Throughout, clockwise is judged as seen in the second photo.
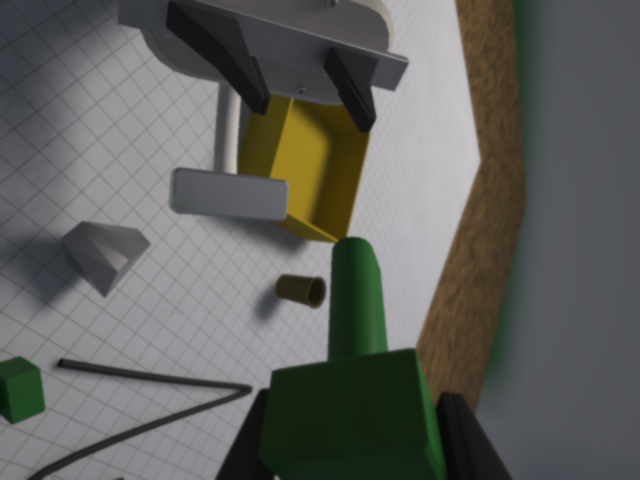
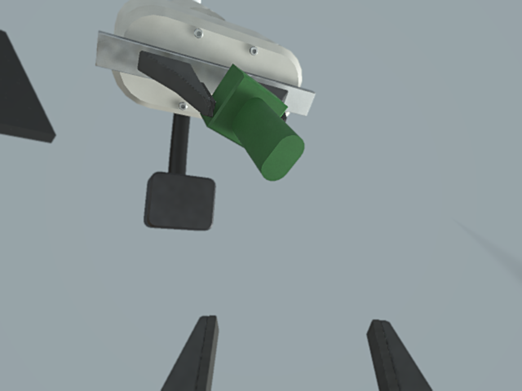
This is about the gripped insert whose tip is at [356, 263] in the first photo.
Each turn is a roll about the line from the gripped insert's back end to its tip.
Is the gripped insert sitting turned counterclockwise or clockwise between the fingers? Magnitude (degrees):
19° clockwise
